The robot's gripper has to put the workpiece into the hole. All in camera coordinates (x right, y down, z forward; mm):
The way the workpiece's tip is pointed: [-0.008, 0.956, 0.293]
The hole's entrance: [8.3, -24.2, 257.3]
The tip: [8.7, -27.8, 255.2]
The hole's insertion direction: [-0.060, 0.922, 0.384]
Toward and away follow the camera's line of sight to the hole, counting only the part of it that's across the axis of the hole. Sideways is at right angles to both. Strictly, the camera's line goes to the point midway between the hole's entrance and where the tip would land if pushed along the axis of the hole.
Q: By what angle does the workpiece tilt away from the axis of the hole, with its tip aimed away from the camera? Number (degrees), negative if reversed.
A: -5
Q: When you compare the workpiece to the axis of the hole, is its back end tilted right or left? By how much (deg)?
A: 3° left
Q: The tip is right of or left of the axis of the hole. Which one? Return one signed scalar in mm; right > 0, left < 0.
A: +0.2
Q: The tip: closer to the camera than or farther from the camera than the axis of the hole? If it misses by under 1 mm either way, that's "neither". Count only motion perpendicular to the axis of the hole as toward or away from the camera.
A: neither
